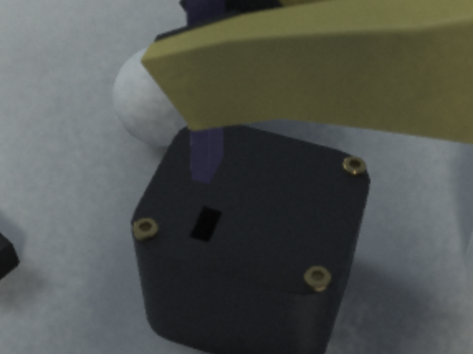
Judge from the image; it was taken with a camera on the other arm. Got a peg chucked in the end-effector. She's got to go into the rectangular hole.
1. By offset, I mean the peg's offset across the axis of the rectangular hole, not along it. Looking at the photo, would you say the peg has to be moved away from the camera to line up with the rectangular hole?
Yes

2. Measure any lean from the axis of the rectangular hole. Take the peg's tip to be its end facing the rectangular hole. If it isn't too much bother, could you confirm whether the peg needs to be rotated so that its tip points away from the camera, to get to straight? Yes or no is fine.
Yes

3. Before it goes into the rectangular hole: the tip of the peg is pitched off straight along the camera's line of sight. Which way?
Toward the lens

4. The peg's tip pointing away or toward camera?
toward

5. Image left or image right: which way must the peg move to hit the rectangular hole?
Image left

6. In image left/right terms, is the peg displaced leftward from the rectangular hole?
No

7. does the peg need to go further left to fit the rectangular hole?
yes
